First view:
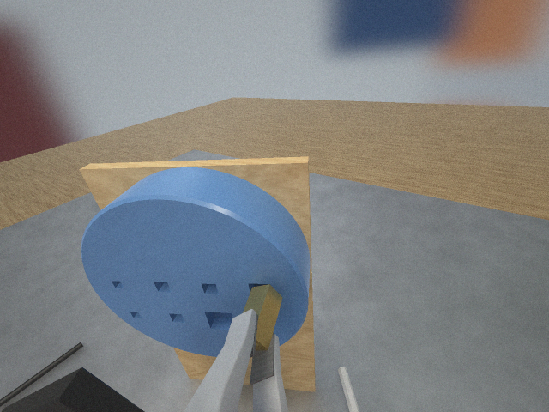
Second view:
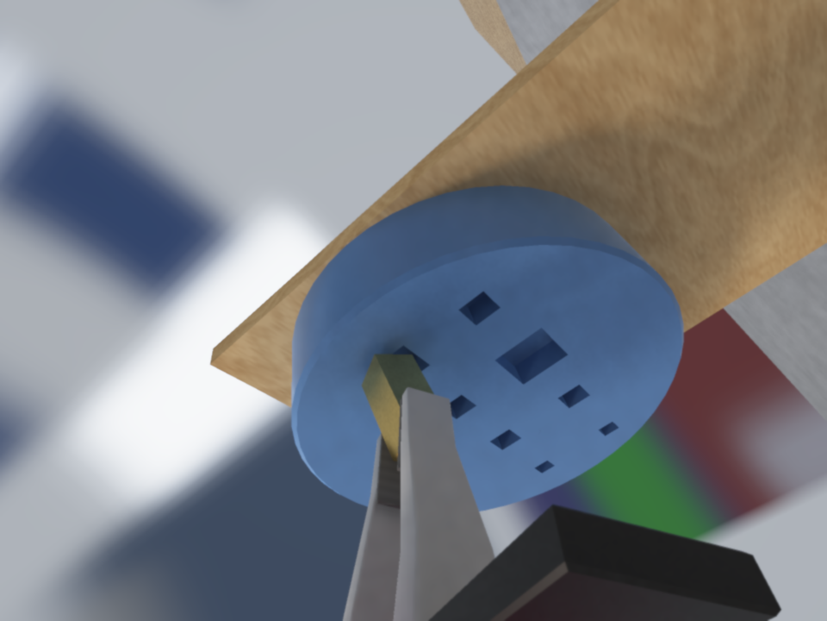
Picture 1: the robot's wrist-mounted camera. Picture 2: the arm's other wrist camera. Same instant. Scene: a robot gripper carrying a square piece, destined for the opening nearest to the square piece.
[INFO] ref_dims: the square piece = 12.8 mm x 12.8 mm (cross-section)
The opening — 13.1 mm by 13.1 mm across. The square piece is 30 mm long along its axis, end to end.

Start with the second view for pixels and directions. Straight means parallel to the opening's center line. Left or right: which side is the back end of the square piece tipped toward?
Right

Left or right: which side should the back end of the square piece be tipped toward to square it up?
Left
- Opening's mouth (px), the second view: (401, 367)
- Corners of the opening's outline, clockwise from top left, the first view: (248, 283), (270, 284), (272, 299), (251, 298)
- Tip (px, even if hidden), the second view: (385, 368)
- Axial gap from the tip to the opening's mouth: 1.5 mm
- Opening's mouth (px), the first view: (260, 291)
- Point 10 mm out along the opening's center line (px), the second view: (406, 391)
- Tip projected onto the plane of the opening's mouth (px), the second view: (385, 364)
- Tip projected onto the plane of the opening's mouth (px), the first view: (268, 289)

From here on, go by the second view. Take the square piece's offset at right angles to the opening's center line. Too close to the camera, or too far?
Too close.

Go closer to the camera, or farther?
Farther.
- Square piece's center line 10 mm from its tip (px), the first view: (262, 307)

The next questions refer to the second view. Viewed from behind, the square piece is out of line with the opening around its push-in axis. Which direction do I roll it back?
Clockwise
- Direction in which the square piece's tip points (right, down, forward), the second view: [-0.37, -0.60, 0.71]
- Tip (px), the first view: (267, 291)
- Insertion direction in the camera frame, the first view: [0.13, -0.53, 0.84]
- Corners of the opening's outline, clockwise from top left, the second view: (372, 369), (403, 345), (430, 365), (399, 387)
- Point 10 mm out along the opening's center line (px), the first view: (257, 306)
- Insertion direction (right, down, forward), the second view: [-0.18, -0.62, 0.77]
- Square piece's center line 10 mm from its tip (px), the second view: (397, 391)

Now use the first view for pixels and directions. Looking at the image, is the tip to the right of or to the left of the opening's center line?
Right

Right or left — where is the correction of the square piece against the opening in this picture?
Left
